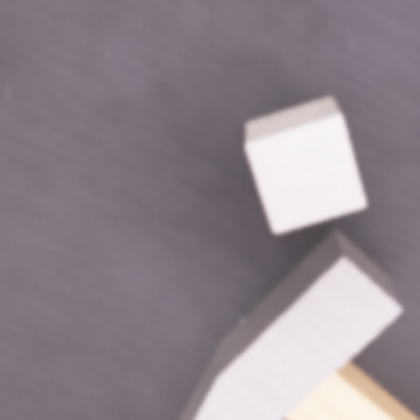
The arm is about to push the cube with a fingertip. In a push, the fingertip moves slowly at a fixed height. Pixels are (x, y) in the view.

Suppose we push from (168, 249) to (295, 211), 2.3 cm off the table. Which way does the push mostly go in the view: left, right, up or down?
right

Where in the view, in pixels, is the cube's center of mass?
(303, 163)

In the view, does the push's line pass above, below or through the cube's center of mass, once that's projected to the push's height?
Below it

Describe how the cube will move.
It slides, and turns counterclockwise by about 35° (seen from above).
